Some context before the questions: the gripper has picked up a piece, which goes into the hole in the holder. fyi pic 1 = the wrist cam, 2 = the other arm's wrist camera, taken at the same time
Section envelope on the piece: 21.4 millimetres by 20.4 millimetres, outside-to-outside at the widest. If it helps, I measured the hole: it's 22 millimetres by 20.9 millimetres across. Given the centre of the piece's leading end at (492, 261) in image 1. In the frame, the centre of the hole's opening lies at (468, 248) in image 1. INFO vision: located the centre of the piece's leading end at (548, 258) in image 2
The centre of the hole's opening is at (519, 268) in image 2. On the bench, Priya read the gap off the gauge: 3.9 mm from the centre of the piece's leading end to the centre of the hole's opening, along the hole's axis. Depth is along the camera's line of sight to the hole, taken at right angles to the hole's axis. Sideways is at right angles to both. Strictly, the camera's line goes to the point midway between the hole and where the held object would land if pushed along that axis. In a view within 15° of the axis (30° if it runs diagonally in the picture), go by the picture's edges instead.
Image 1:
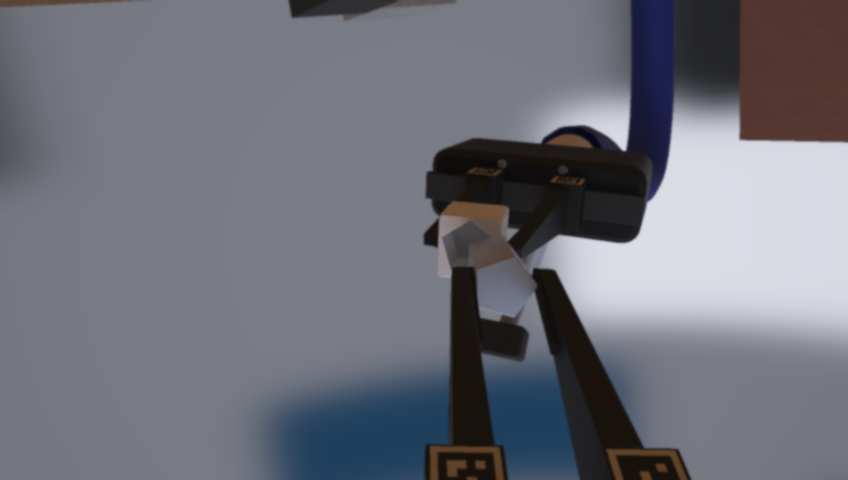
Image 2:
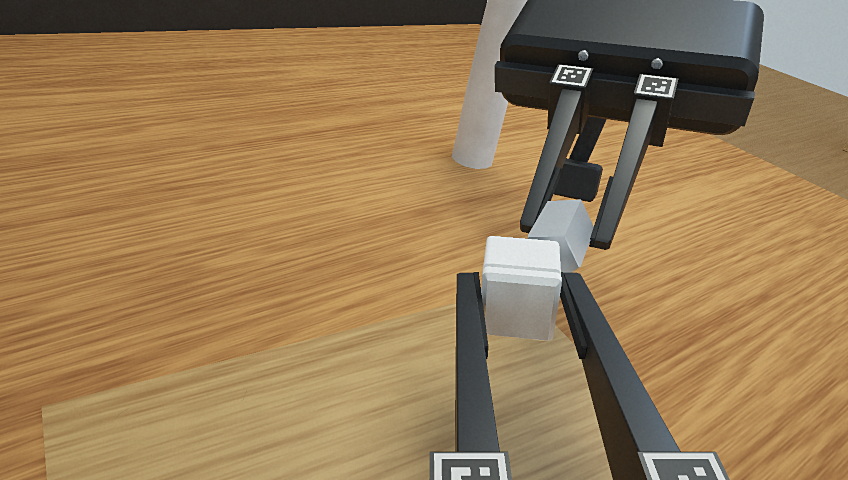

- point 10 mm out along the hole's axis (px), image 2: (520, 253)
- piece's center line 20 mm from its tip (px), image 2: (560, 235)
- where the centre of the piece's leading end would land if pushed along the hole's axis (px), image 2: (549, 265)
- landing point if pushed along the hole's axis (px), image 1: (493, 258)

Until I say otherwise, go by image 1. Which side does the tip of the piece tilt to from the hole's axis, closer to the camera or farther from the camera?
farther

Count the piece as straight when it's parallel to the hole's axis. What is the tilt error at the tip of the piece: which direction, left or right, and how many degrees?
Left, 11.0°

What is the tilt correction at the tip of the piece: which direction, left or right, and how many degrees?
Right, 11.0°

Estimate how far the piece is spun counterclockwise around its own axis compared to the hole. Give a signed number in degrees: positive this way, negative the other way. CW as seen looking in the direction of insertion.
-13.8

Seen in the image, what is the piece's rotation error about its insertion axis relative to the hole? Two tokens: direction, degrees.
clockwise 13.8

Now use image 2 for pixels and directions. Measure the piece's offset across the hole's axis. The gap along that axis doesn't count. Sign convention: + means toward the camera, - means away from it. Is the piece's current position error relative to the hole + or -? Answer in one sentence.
The error is +.

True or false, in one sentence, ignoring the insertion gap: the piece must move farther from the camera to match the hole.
True, it must move farther from the camera.
